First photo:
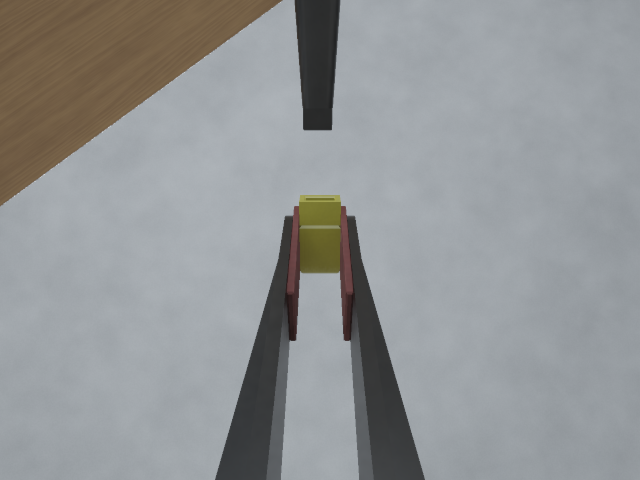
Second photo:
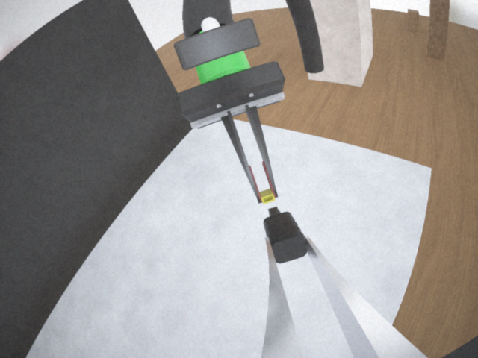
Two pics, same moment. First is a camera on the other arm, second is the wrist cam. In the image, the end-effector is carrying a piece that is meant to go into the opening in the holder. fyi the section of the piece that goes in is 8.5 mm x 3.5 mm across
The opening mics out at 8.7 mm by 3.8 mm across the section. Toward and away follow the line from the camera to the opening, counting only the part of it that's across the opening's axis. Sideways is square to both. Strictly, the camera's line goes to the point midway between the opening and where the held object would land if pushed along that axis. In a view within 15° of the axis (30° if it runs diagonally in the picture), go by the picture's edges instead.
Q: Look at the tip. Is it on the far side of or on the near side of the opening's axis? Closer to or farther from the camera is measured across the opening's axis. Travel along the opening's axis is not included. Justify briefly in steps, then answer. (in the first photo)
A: The first photo: tip at (317, 129), opening at (320, 198)
The second photo: tip at (272, 209), opening at (268, 199)
Let g be the gap along the axis, d the offset away from the first photo's camera, and s the offset to the right in the first photo
s ≈ -0.6 mm
In the first photo it looks 20.3 mm out along the axis: 0.96 g + 0.28 d = 20.3
In the second photo it looks 10.0 mm out along the axis: 0.3 g + 0.95 d - 0.08 s = 10.0
Solving: g = 19.9 mm, d = 4.2 mm
So: Far side
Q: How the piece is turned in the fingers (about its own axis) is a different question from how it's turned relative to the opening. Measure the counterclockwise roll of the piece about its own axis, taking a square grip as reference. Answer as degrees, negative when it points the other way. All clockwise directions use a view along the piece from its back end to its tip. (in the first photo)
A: 17
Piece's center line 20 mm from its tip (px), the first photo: (317, 56)
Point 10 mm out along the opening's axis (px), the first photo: (320, 165)
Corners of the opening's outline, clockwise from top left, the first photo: (305, 196), (334, 196), (334, 200), (305, 200)
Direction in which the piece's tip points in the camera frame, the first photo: [0.00, 0.93, 0.37]
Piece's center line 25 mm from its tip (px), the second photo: (276, 219)
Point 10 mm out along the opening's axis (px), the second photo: (269, 202)
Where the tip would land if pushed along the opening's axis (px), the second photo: (270, 202)
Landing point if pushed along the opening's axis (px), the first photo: (317, 194)
